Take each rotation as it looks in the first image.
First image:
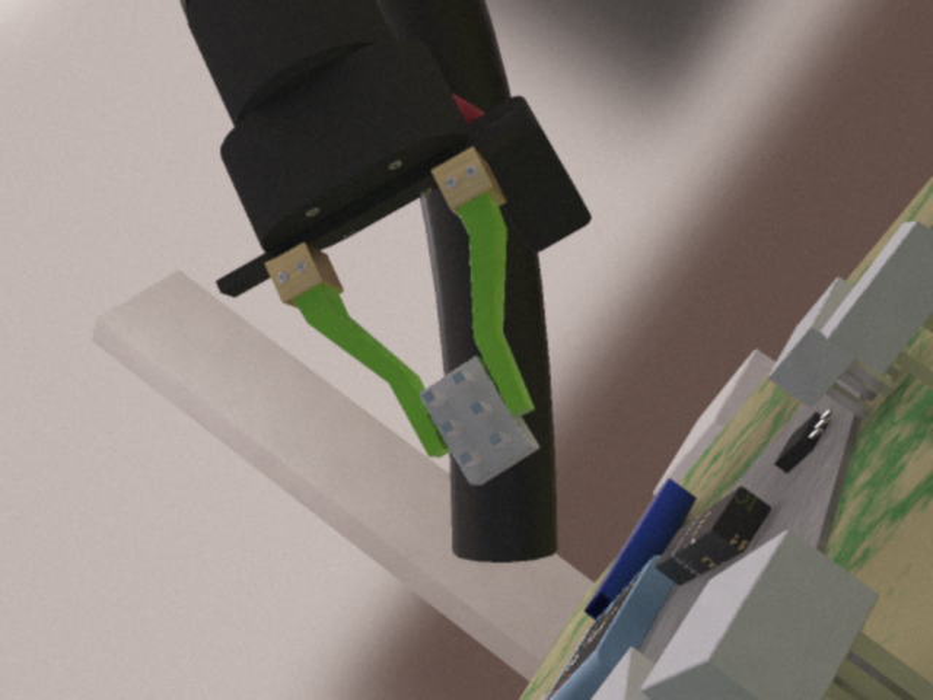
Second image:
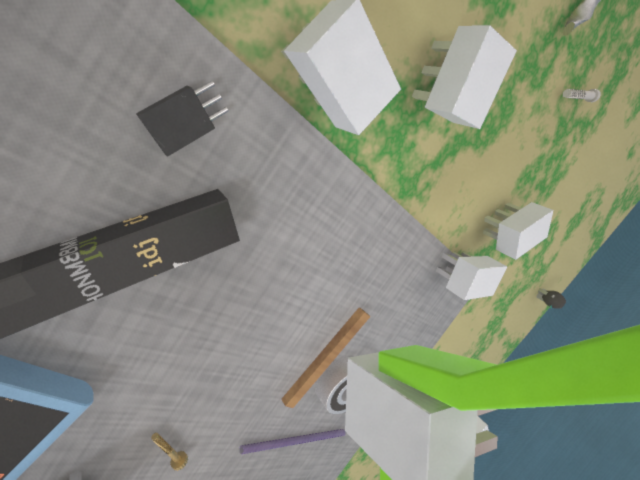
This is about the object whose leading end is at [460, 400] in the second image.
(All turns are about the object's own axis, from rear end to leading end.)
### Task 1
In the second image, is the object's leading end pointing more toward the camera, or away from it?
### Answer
Away
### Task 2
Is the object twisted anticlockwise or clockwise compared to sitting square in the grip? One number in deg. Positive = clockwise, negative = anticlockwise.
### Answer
-5
